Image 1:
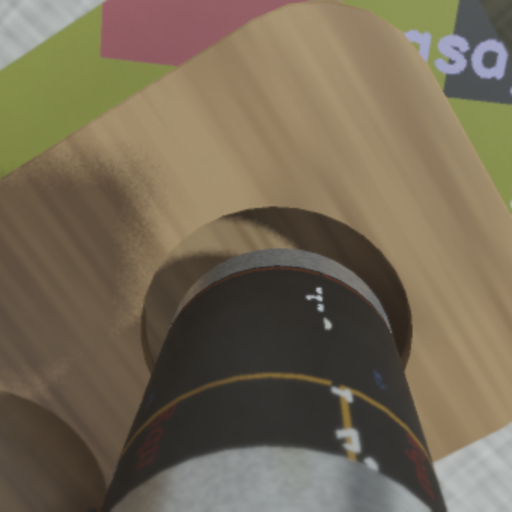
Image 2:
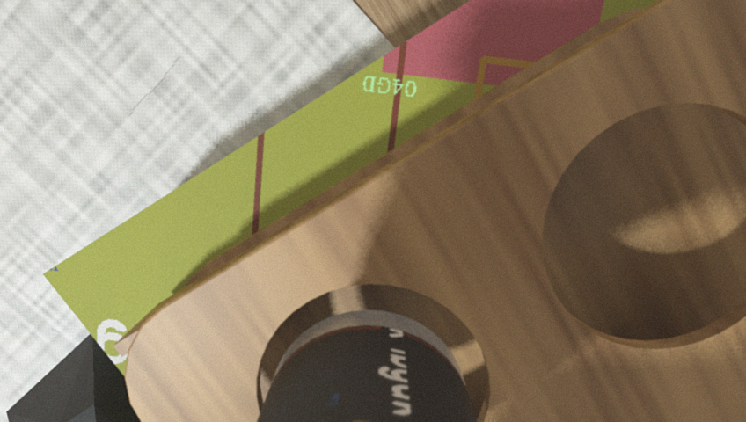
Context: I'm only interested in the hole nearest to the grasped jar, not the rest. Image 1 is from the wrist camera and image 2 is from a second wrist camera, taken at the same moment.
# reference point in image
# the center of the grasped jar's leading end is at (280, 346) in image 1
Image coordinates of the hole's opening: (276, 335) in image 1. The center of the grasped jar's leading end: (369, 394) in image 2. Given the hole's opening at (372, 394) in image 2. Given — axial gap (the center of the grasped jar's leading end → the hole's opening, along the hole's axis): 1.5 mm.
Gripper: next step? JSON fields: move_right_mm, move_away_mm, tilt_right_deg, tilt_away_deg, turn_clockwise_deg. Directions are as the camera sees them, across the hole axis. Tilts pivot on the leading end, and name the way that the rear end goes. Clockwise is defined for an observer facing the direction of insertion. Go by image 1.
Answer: {"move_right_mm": -0.8, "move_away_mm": -1.0, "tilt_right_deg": 0, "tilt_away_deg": 0, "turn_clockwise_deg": 0}
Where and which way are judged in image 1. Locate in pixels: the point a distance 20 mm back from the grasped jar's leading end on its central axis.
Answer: (278, 427)
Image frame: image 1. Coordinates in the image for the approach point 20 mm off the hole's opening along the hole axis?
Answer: (272, 413)
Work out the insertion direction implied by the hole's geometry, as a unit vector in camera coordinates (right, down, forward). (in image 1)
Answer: [0.01, -0.23, 0.97]
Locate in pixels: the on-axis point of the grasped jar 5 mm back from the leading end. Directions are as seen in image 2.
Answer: (368, 409)
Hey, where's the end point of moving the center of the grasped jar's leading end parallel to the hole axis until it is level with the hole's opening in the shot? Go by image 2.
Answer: (369, 389)
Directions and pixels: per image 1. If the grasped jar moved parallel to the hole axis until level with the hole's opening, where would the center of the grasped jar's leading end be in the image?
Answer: (280, 341)
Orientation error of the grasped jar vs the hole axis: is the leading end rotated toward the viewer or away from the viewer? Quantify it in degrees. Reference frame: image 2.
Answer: 0°
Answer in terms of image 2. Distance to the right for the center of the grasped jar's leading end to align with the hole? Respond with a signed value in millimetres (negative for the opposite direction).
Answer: 1
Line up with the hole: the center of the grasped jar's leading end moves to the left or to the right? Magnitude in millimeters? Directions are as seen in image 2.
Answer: 1 mm right
